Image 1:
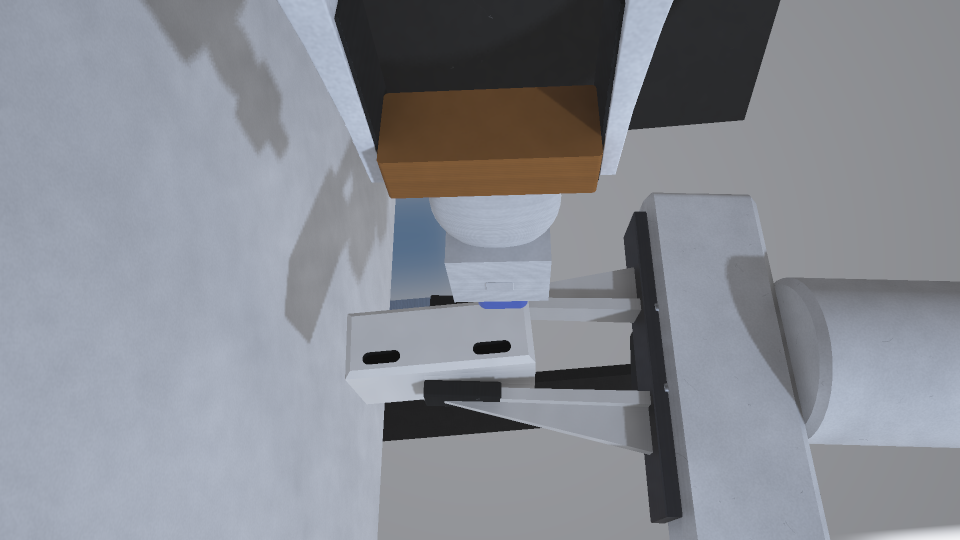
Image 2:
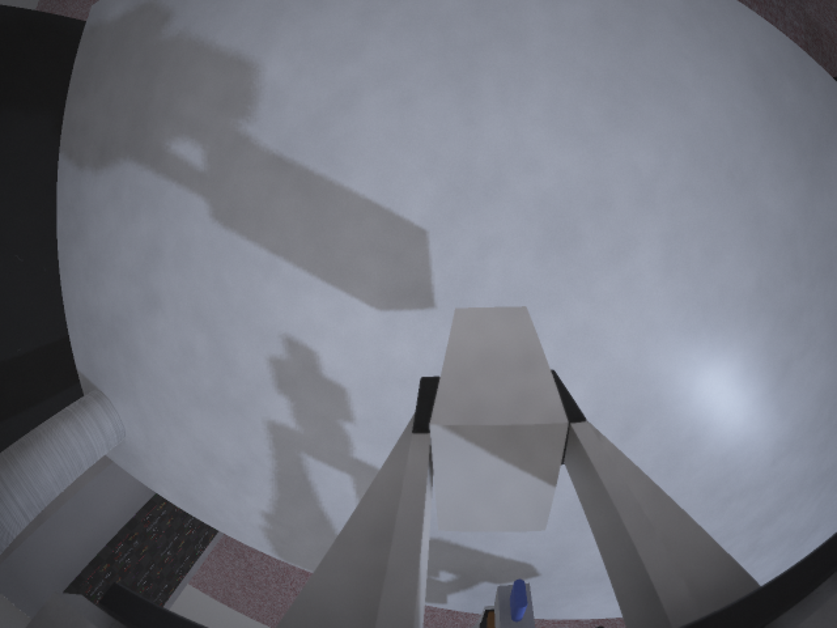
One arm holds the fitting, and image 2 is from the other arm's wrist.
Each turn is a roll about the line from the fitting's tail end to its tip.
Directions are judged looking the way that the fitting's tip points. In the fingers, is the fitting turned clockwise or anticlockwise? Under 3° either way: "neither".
neither
